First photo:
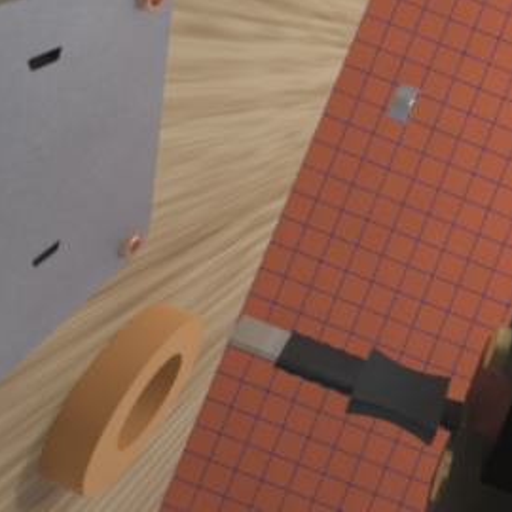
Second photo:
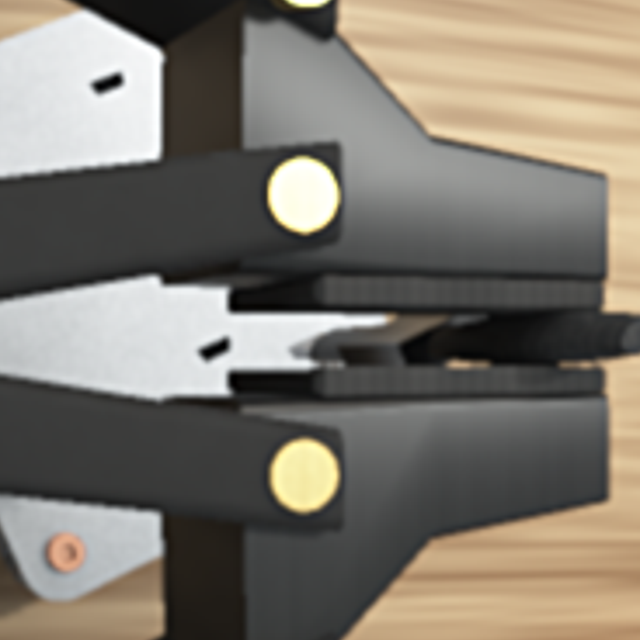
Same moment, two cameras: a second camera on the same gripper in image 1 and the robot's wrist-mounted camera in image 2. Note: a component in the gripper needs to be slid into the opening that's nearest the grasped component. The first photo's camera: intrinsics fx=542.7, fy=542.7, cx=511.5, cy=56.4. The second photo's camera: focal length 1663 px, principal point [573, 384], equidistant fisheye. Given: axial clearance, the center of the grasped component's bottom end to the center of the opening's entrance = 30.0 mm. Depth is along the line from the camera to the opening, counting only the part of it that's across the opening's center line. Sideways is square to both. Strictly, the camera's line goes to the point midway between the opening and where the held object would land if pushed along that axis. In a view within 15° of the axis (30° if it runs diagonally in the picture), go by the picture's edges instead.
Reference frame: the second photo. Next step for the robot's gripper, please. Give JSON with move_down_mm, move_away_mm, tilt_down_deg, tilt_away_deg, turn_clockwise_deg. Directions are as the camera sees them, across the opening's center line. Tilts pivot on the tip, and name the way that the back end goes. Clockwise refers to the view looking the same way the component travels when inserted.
{"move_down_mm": -0.1, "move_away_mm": -0.1, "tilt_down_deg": 0, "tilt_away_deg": 0, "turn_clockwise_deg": 0}
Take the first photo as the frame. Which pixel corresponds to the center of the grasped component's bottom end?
[234, 329]
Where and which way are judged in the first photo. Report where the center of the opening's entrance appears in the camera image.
[46, 254]
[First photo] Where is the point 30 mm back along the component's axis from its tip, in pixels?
[421, 402]
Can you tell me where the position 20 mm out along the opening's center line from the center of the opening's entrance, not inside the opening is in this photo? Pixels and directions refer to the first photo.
[172, 303]
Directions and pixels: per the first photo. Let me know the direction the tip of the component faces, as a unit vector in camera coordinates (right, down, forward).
[-0.93, -0.37, -0.01]
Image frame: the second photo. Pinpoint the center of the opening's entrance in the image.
[215, 349]
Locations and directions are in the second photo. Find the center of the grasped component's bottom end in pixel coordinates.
[306, 347]
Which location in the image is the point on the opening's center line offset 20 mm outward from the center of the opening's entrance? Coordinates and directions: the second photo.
[272, 347]
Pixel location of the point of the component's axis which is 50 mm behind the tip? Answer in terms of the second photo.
[544, 338]
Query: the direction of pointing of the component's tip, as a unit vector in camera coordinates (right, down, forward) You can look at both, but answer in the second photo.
[-0.51, -0.01, 0.86]
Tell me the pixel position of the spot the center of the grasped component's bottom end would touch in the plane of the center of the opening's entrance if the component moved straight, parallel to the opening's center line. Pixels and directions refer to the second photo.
[216, 350]
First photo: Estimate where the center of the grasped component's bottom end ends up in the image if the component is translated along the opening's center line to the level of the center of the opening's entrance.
[46, 255]
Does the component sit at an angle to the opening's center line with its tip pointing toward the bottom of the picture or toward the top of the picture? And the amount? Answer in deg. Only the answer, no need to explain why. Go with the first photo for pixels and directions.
0°
